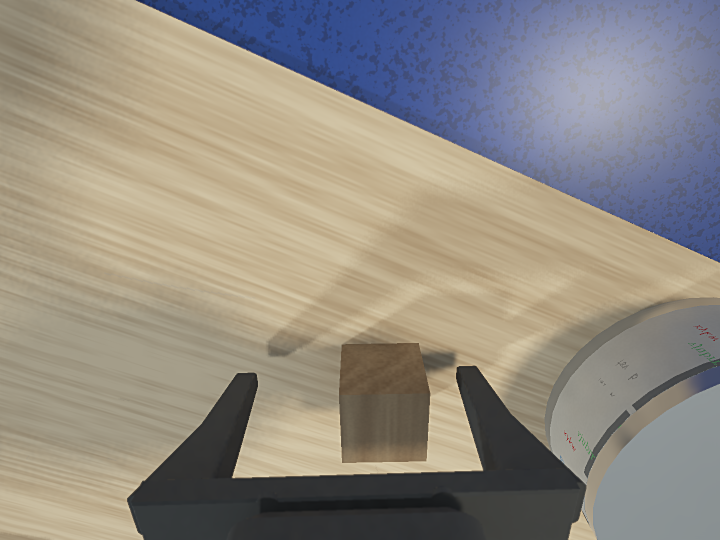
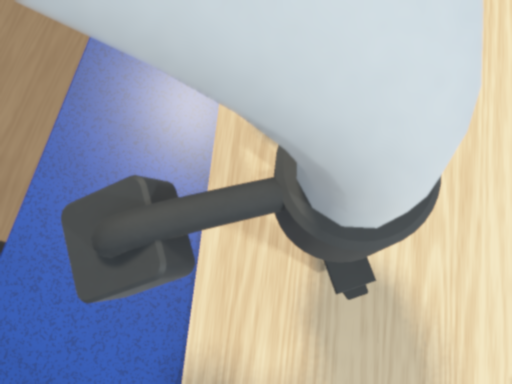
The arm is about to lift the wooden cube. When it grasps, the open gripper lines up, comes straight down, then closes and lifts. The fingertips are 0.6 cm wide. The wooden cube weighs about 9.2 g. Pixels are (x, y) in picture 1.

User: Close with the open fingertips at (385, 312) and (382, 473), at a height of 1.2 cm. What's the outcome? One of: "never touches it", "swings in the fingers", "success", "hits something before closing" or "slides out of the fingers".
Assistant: success
